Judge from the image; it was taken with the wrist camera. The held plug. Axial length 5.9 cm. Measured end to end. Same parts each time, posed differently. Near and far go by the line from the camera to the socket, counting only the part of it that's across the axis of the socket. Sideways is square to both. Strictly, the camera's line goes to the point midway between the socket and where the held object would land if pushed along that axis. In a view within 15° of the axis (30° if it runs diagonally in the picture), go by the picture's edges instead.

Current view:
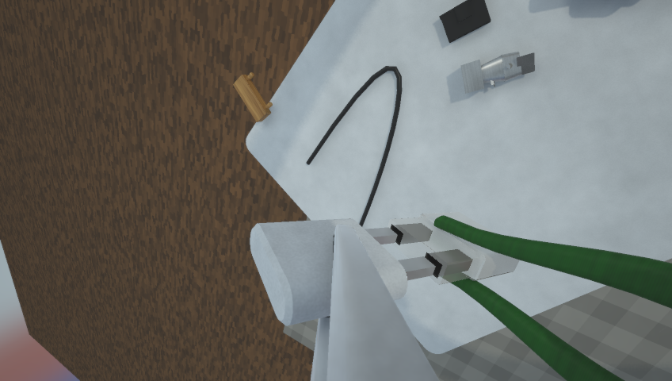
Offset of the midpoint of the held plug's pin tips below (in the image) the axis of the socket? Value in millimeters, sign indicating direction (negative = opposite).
0
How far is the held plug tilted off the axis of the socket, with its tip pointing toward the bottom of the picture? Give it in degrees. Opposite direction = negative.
0
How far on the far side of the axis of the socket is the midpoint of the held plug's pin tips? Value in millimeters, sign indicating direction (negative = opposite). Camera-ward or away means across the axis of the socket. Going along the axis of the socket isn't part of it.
0
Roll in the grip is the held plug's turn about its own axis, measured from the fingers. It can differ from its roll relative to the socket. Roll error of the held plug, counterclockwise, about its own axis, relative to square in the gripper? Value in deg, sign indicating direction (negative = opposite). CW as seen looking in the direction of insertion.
0
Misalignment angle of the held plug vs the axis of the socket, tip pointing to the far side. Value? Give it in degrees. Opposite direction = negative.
0
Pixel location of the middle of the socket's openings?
(412, 248)

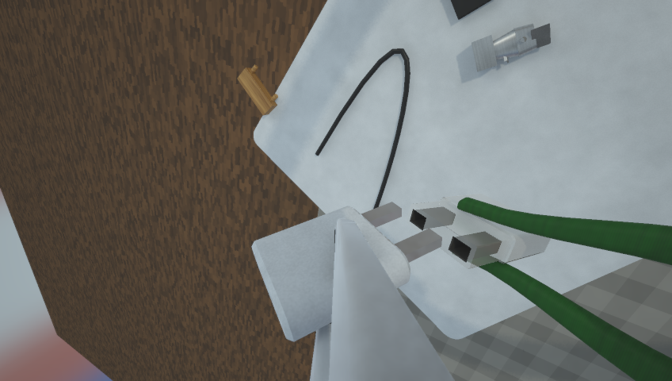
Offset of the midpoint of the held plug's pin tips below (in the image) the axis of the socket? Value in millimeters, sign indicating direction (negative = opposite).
-6
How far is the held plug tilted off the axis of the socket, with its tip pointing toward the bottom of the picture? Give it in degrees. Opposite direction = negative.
-13
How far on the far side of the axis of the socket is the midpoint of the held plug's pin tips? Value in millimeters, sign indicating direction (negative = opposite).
+1
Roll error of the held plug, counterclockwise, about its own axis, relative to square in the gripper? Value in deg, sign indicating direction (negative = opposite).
0
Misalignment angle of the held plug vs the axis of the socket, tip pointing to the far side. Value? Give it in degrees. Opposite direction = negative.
-10
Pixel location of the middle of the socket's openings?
(436, 233)

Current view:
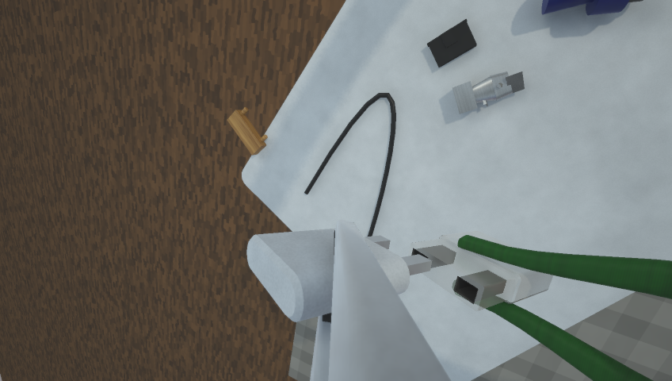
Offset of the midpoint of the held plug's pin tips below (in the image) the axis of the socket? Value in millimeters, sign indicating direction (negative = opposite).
-11
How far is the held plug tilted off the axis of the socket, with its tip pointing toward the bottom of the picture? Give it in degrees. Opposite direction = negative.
0
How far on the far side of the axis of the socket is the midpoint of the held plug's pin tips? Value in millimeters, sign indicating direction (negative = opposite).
+12
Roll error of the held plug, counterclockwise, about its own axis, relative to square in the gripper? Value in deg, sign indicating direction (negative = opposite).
+11
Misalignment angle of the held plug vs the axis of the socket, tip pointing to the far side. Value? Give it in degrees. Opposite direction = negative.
+3
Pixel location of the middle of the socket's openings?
(440, 273)

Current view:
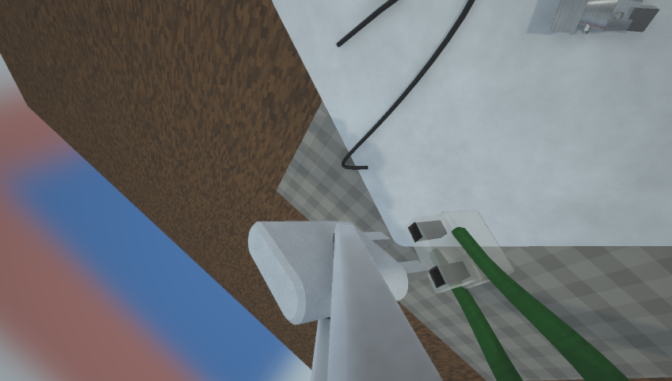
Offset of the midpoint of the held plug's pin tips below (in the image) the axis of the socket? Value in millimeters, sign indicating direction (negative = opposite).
-2
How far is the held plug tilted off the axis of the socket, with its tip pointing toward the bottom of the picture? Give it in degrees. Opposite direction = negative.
+2
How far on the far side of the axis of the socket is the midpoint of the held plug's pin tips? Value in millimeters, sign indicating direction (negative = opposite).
-5
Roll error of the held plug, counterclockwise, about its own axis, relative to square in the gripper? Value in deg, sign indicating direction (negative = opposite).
0
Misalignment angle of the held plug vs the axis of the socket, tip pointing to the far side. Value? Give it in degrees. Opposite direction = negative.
+7
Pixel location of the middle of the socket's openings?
(425, 253)

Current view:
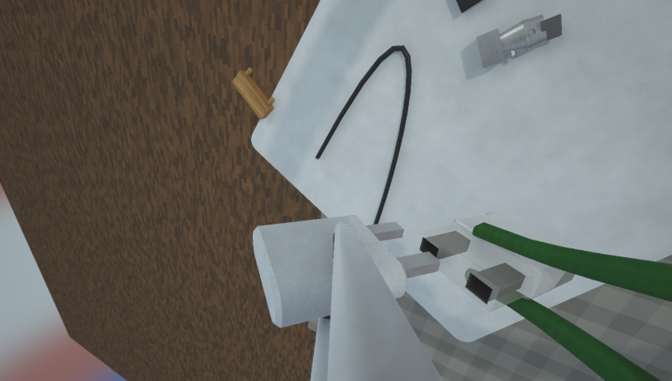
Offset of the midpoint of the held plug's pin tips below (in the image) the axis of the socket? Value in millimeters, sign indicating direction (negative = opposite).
-11
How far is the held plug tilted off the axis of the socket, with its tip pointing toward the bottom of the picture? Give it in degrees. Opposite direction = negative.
+3
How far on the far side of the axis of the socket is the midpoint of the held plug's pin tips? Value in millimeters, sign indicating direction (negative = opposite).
+12
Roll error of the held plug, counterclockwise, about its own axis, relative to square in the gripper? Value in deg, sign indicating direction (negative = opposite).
-1
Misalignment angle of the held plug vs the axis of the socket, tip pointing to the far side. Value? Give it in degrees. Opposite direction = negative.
-4
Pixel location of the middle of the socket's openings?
(451, 267)

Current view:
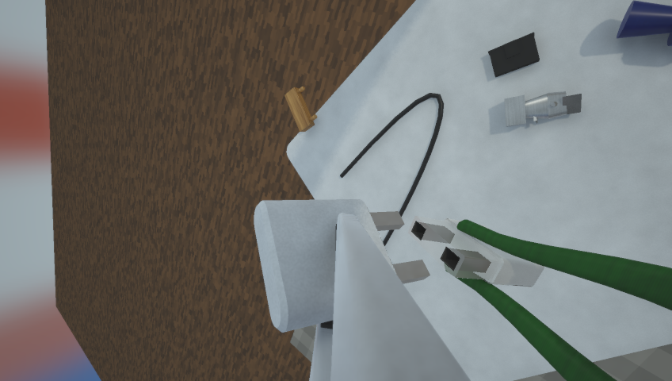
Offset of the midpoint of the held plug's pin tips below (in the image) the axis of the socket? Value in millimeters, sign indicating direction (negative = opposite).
+1
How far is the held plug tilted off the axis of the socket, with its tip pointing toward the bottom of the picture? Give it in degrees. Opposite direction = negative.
-10
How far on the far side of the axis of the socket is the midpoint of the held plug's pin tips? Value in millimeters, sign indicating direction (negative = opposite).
-2
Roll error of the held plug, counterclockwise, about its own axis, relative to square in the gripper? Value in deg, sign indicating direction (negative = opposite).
-29
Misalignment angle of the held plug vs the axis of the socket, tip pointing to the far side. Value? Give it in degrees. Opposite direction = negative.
+5
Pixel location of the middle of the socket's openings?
(432, 243)

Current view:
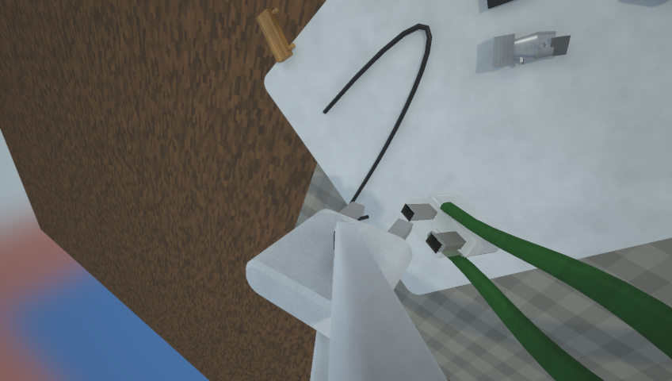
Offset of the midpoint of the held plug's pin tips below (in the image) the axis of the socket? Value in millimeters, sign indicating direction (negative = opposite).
-7
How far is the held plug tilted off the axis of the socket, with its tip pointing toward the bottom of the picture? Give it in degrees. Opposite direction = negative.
-24
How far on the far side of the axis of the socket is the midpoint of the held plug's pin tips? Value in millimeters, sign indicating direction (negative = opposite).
-7
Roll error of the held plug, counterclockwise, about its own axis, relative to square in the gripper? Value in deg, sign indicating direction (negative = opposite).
+3
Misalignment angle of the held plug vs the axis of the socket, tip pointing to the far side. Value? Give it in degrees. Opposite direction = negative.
+23
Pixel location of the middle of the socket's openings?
(419, 227)
